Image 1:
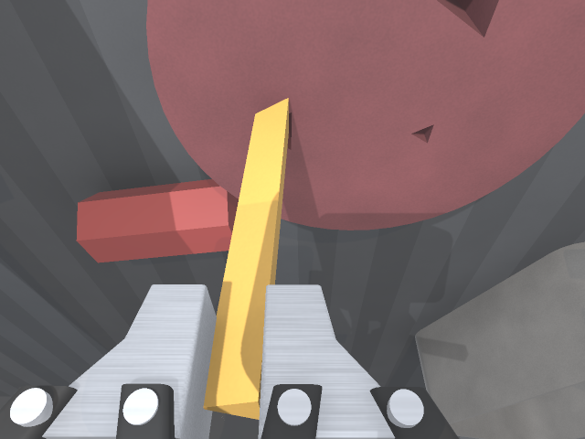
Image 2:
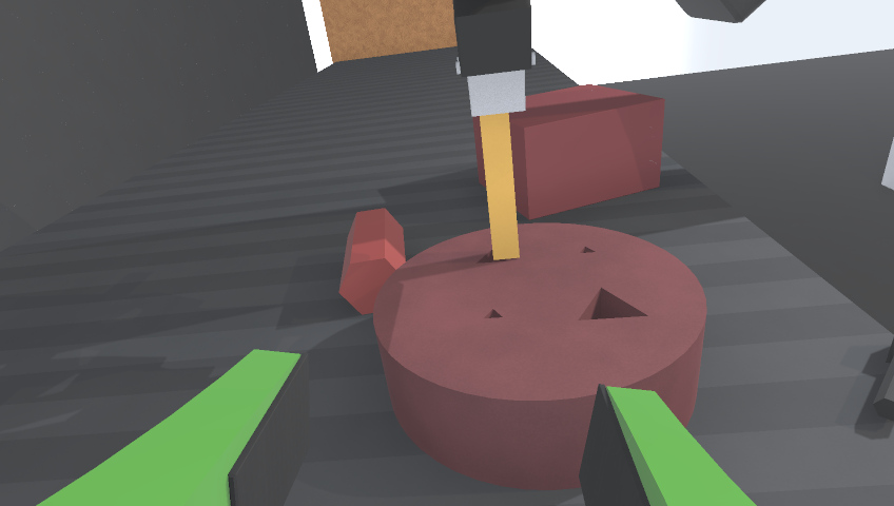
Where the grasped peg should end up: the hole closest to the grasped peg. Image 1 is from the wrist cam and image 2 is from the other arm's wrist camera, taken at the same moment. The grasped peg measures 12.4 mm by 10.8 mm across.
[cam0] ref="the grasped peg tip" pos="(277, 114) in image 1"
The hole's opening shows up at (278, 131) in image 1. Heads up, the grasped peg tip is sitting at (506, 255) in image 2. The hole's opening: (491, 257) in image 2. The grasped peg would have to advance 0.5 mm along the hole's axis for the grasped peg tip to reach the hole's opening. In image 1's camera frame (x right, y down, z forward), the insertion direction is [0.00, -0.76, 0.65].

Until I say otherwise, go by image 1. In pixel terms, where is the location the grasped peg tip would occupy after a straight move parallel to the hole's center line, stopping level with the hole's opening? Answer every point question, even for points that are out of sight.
(277, 113)

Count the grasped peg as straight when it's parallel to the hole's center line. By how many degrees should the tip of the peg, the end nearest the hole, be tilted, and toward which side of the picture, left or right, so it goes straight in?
3° to the left

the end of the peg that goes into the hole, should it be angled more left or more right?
left

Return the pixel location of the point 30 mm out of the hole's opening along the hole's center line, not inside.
(275, 195)

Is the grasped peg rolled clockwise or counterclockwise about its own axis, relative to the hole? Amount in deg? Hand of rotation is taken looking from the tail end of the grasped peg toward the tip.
counterclockwise, 1°

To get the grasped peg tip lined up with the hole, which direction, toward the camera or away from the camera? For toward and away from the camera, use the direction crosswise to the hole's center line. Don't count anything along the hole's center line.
away

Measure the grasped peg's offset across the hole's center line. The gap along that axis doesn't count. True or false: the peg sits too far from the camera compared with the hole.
False

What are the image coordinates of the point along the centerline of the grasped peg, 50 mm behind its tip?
(261, 238)

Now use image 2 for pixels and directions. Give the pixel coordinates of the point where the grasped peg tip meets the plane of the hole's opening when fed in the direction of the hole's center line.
(506, 256)

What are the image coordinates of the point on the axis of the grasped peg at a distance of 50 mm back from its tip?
(497, 154)

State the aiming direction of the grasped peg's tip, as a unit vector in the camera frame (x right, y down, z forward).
[0.12, 0.91, 0.40]

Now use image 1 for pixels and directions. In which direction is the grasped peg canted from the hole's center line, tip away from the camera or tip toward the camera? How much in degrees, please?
0°

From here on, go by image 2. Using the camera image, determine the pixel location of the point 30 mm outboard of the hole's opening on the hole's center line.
(486, 200)

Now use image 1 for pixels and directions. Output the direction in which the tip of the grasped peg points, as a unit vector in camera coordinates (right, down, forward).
[0.05, -0.76, 0.65]

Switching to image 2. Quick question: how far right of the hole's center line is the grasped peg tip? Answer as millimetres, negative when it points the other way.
7.0

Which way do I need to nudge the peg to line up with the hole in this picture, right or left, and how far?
Left, 7.0 mm
